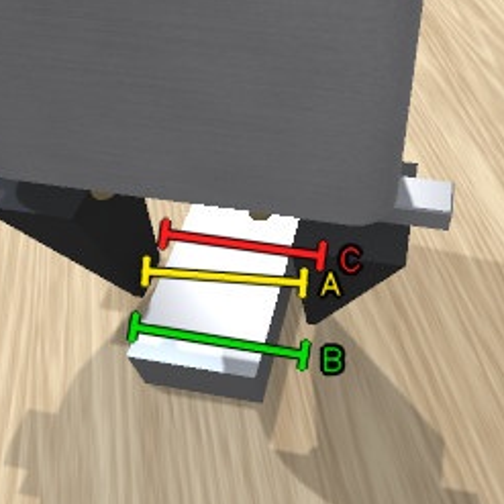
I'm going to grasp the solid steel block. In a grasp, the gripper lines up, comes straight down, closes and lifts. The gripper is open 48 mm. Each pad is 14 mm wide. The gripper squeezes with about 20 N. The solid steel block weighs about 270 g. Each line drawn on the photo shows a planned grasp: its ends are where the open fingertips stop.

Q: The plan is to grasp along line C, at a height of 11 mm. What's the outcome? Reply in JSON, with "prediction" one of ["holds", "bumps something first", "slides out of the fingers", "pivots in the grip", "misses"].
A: {"prediction": "holds"}
